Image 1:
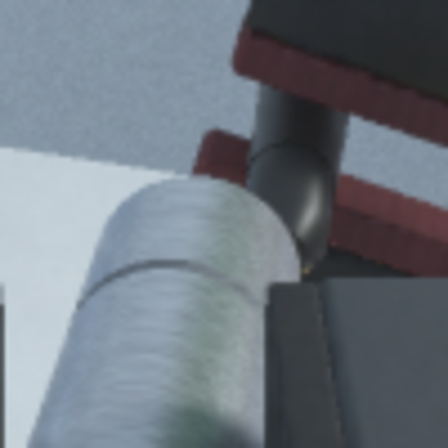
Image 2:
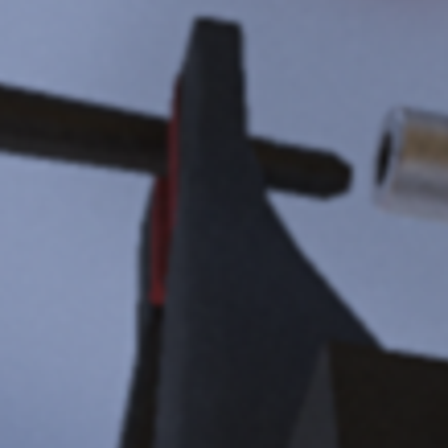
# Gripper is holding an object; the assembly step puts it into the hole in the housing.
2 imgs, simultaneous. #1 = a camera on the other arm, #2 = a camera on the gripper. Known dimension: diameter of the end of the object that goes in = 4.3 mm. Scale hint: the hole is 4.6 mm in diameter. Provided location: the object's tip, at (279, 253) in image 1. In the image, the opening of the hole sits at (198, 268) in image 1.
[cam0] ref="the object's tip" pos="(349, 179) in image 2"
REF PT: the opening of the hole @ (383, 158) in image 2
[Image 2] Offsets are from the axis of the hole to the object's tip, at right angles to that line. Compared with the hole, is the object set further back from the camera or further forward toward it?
Further forward
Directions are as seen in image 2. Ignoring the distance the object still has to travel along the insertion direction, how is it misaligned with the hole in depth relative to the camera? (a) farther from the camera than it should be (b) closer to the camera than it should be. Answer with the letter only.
b
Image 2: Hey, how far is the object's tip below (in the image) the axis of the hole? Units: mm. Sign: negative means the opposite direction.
2.3
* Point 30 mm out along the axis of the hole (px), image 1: (259, 21)
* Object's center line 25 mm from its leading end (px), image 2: (56, 128)
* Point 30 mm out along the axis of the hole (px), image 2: (38, 98)
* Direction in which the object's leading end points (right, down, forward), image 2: [0.98, 0.18, 0.12]
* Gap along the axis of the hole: 3.3 mm
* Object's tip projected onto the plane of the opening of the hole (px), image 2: (387, 186)
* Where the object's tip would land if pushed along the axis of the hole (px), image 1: (273, 287)
